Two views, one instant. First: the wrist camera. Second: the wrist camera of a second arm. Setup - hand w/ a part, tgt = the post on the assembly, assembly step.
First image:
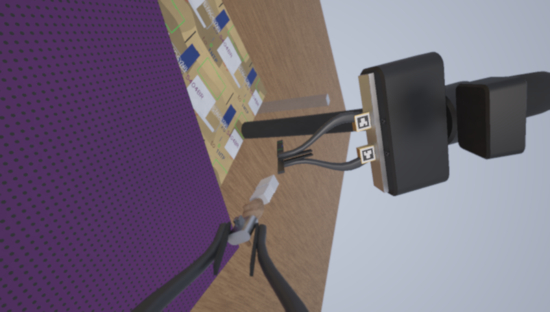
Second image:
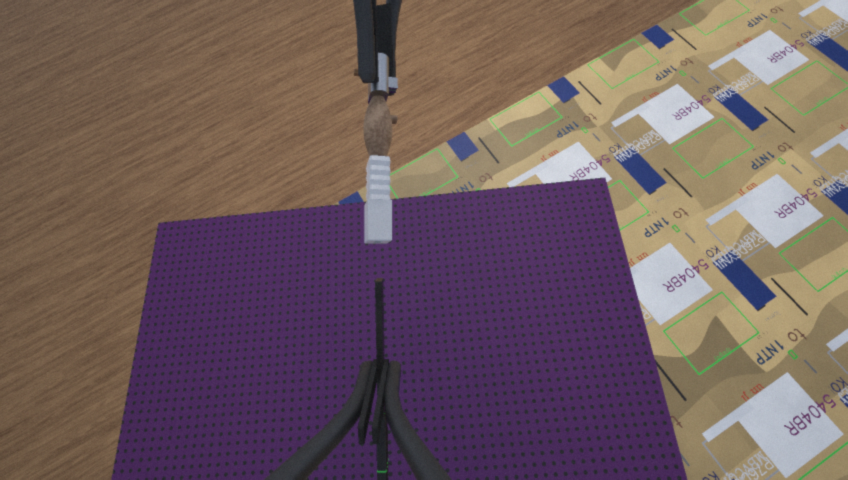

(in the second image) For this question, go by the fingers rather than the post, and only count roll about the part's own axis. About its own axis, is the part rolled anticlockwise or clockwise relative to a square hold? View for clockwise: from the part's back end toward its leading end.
anticlockwise
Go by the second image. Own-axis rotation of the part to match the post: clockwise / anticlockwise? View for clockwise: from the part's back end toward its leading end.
clockwise
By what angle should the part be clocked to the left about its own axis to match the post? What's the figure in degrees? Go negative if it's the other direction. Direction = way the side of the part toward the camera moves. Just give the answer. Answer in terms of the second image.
15
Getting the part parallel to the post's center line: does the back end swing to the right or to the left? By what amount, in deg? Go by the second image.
1° left
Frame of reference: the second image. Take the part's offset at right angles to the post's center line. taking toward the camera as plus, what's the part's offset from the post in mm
-10.7 mm
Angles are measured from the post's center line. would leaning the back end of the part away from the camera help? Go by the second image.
no
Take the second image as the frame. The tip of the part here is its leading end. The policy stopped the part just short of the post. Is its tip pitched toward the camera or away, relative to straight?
Its tip is pitched toward the camera.
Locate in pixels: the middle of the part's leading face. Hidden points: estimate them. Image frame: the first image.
(269, 181)
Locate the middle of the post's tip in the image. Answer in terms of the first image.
(281, 172)
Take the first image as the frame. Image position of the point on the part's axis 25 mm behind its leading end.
(262, 195)
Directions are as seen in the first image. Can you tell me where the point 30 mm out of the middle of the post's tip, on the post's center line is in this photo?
(281, 185)
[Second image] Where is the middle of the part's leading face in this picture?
(377, 242)
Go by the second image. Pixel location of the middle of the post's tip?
(379, 279)
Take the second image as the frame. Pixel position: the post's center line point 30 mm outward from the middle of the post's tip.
(377, 200)
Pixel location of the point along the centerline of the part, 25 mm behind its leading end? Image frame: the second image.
(377, 181)
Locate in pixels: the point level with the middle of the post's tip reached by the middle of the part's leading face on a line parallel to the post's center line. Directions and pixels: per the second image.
(378, 274)
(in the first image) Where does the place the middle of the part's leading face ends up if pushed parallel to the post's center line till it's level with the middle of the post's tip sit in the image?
(270, 176)
